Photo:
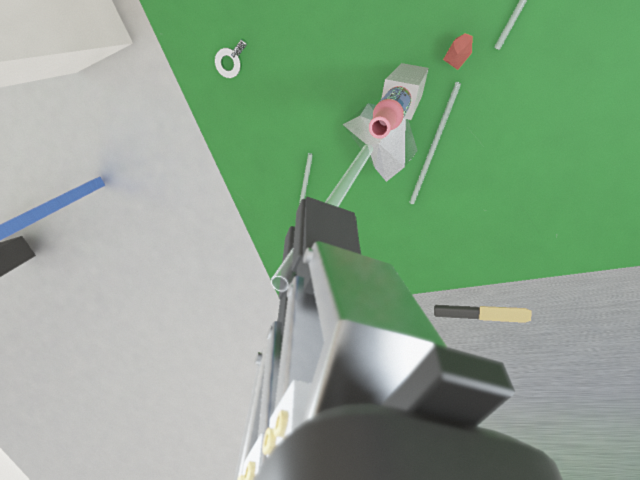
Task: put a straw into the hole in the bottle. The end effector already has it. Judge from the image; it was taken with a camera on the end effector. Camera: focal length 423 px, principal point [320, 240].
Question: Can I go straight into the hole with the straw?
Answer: Not yet. Shift the straw 2 mm up in the image. Then push it straight in.

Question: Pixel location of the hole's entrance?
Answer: [379, 127]

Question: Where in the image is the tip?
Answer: [368, 148]

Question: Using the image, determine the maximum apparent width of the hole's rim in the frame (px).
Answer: 16 px

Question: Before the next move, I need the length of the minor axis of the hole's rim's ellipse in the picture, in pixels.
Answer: 15 px

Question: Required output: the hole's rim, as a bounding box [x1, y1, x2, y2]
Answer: [371, 120, 387, 135]

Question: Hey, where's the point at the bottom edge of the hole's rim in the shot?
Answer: [378, 135]

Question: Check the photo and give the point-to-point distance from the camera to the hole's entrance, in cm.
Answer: 33.2 cm

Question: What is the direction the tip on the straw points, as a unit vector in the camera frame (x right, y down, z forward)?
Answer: [0.29, -0.47, 0.83]

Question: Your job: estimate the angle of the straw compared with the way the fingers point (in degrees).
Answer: 18 degrees

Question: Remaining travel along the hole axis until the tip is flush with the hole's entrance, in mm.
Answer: 45 mm

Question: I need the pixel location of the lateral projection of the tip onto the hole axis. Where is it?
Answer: [367, 145]

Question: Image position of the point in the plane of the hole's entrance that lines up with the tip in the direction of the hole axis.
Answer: [379, 130]
